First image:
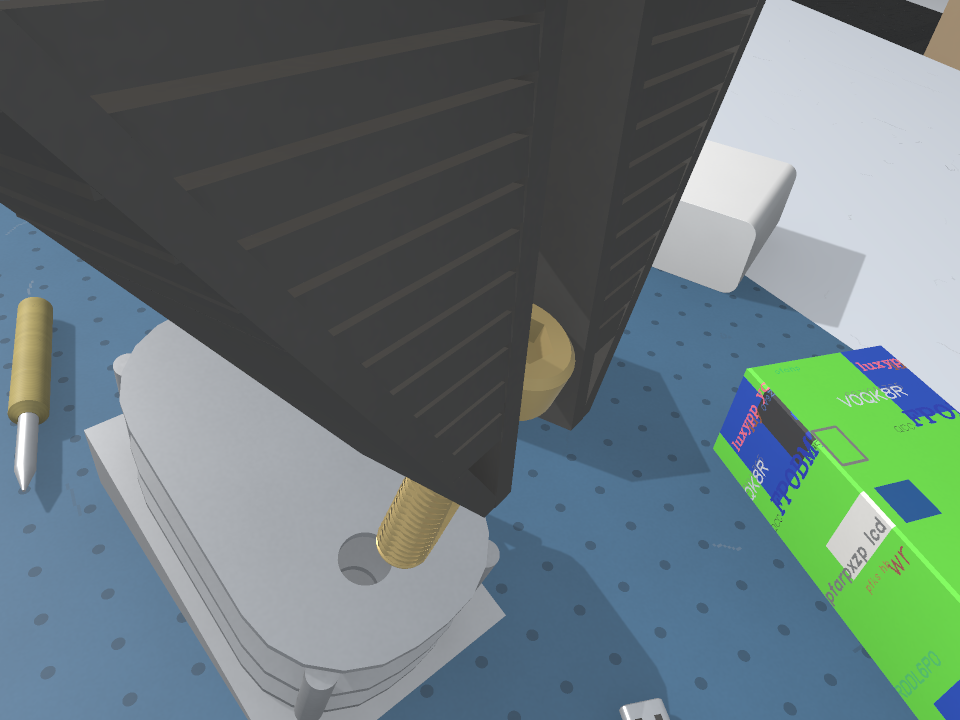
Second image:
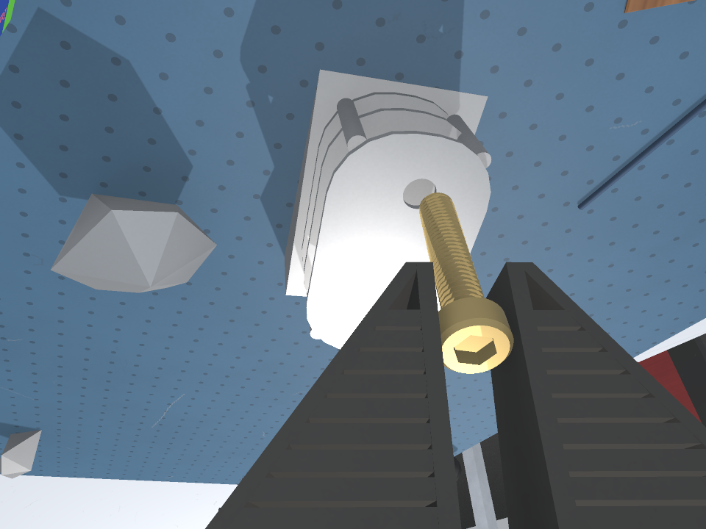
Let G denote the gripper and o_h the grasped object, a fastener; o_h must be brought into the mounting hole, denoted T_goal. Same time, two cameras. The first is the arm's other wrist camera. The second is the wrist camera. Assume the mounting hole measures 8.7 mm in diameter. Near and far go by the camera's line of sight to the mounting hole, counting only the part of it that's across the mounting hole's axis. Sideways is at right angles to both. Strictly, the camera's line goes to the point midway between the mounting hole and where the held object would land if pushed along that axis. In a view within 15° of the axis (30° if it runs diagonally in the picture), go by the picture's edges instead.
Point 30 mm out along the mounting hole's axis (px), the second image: (452, 265)
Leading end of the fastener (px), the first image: (402, 543)

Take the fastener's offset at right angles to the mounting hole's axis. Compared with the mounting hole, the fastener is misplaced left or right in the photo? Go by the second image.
Right

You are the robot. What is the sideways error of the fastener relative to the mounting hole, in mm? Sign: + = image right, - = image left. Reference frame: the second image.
+2.2 mm
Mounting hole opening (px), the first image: (365, 558)
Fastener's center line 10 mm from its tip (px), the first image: (422, 509)

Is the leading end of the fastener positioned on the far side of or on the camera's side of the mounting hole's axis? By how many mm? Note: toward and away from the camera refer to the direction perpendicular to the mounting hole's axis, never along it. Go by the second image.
4.1 mm to the camera's side

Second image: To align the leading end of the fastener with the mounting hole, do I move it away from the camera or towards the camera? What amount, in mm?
4.1 mm away
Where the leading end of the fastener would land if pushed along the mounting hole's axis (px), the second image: (421, 177)
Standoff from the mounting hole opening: 14.3 mm
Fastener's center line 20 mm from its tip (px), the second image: (450, 259)

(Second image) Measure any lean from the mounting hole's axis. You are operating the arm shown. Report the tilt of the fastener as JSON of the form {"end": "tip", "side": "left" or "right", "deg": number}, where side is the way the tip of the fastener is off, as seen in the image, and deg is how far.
{"end": "tip", "side": "right", "deg": 6}

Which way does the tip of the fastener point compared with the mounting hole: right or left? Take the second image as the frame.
Right
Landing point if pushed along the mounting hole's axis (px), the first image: (386, 579)
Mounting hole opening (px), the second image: (419, 194)

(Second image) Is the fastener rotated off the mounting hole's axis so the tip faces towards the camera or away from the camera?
Away

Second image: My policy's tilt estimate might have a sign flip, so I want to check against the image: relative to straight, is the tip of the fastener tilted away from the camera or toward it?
The tip is tilted away from the camera.
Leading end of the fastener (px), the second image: (436, 207)
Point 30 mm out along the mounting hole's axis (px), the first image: (398, 469)

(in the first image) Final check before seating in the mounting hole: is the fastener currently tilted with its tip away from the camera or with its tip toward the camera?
It is tilted with its tip 6° toward the camera.

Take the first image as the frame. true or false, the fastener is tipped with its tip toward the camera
true
